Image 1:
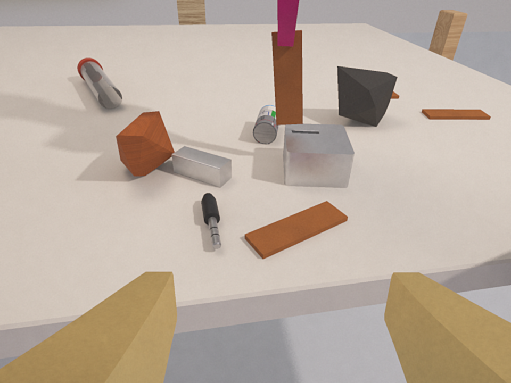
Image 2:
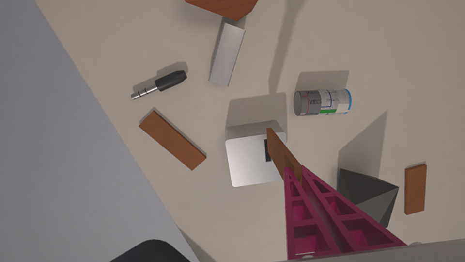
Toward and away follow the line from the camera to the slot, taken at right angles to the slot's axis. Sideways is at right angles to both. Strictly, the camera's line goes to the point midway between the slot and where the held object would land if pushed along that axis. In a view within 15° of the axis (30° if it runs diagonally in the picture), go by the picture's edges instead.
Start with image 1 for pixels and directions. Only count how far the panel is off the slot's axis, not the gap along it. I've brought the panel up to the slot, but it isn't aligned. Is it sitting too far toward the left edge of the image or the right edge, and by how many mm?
The left edge, 15.3 mm
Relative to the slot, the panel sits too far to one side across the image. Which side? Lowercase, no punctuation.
left
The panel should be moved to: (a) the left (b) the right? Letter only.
b
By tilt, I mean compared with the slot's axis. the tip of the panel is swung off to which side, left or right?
right
